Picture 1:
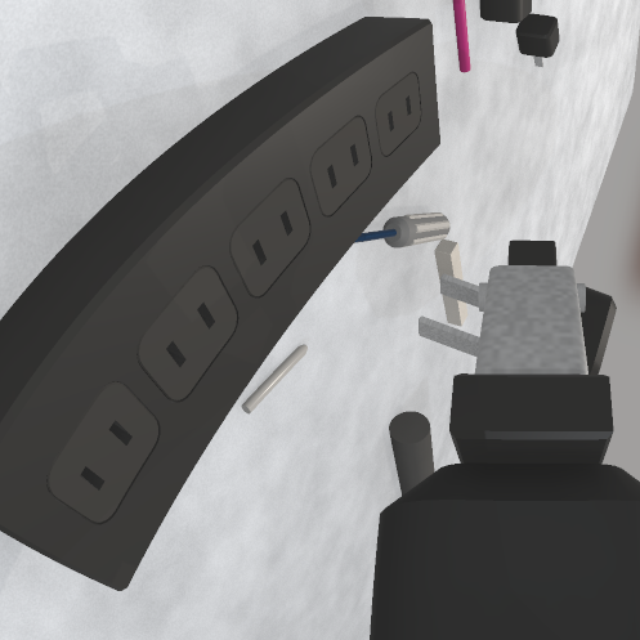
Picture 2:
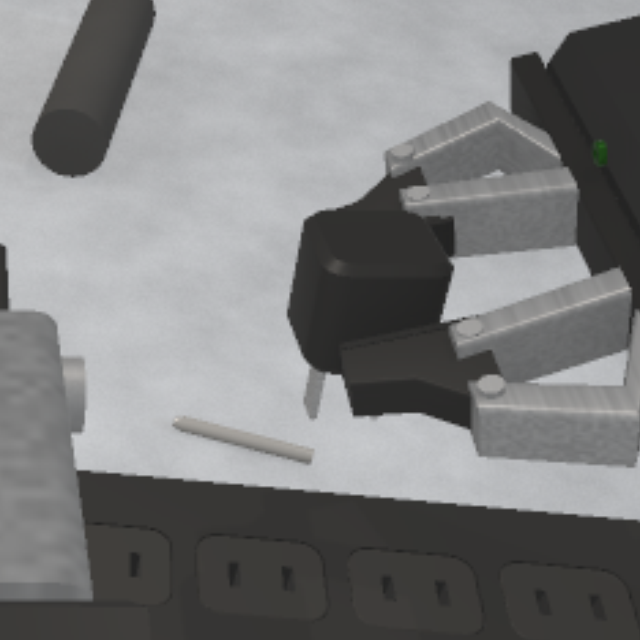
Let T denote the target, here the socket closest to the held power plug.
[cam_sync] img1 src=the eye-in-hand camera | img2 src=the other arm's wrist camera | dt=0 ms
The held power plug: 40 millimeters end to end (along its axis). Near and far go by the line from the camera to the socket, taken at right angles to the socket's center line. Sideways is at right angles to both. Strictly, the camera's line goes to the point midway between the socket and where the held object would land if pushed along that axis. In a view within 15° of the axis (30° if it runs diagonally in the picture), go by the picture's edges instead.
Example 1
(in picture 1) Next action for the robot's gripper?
Swing the held power plug's rear end 4° toward the top of the picture and 9° toward the viewer, pivoting on its tip. Turn it 5° clockwise, as seen from its rear end. Move the held power plug 5.8 mm toward the top of the picture and 2.1 mm away from the viewer. Then guide it straight in.
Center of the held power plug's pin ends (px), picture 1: (430, 303)
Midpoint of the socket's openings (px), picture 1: (273, 237)
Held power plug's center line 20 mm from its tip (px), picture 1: (511, 333)
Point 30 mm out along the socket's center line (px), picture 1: (361, 259)
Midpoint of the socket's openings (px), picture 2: (261, 576)
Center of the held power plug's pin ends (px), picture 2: (339, 412)
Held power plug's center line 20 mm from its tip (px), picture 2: (358, 328)
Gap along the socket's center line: 52.2 mm
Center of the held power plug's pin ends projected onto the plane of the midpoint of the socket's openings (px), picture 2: (285, 572)
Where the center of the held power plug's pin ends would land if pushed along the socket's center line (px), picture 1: (263, 257)
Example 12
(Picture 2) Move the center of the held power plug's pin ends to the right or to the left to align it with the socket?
Left
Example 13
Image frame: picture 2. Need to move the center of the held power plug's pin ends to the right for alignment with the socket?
No
